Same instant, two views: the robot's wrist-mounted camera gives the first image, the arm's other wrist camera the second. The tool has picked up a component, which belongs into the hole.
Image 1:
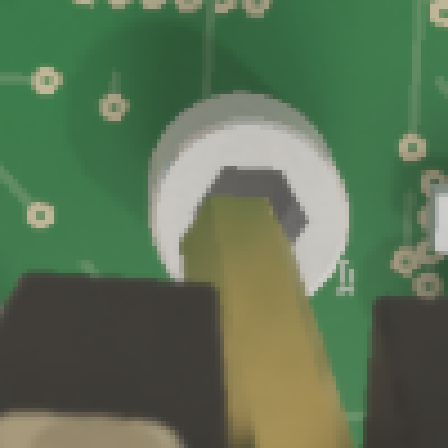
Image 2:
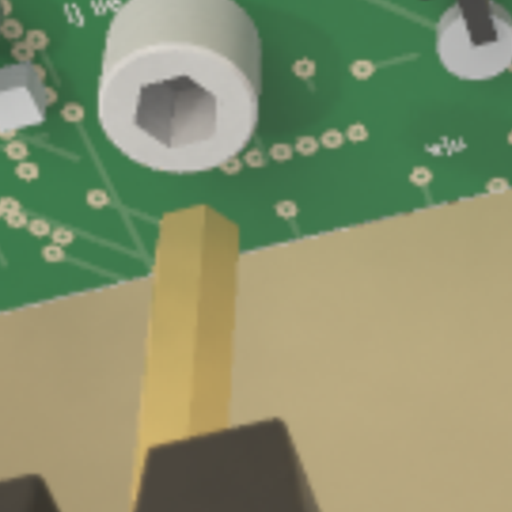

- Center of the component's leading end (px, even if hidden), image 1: [235, 243]
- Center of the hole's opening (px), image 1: [249, 217]
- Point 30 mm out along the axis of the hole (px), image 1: [286, 361]
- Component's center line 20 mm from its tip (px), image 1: [257, 346]
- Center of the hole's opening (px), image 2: [177, 112]
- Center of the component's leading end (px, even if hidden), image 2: [198, 234]
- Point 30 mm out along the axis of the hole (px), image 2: [152, 369]
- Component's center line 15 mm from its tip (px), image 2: [187, 371]
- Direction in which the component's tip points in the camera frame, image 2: [-0.03, -0.66, 0.75]
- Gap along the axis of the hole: 0.014 m
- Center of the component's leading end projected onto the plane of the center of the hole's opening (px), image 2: [206, 124]
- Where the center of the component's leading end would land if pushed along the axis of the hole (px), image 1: [223, 187]
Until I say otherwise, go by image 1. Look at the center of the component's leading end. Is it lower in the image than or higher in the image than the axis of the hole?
Higher
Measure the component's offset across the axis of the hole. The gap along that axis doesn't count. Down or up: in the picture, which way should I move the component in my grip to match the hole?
down
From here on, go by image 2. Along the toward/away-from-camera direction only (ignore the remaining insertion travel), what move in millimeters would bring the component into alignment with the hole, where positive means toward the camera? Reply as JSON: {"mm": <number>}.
{"mm": 1}
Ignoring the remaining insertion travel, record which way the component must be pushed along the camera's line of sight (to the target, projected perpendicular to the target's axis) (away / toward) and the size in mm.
Toward, 1 mm
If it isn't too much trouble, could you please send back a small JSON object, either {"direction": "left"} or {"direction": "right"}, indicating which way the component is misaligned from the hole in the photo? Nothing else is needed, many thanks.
{"direction": "right"}
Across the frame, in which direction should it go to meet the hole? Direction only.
left
